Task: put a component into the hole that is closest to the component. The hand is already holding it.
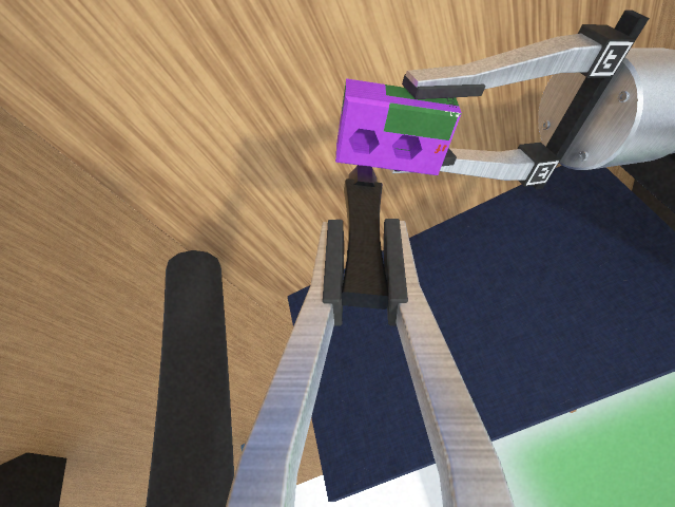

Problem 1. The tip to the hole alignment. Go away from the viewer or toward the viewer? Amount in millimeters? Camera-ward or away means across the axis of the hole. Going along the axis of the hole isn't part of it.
Toward, 3.7 mm
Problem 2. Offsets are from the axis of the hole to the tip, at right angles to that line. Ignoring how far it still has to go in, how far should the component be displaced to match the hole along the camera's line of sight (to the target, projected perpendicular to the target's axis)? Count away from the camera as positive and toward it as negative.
-3.7 mm
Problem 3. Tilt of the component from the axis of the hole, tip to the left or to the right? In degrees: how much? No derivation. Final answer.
0°
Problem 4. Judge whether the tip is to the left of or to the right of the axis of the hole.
Left
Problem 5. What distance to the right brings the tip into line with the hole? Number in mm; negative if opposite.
0.8
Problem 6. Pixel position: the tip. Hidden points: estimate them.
[362, 175]
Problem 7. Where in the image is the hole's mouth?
[364, 141]
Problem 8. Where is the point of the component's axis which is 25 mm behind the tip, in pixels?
[363, 218]
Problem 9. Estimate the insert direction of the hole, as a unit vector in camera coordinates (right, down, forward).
[0.02, -0.72, 0.69]
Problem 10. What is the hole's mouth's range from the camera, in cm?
17.7 cm
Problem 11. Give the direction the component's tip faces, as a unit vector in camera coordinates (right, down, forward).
[0.02, -0.72, 0.69]
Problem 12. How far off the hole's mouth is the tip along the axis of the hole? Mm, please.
18.6 mm
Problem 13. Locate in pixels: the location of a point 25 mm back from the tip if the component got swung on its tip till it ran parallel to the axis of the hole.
[363, 218]
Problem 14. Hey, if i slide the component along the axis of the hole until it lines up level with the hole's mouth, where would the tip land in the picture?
[362, 149]
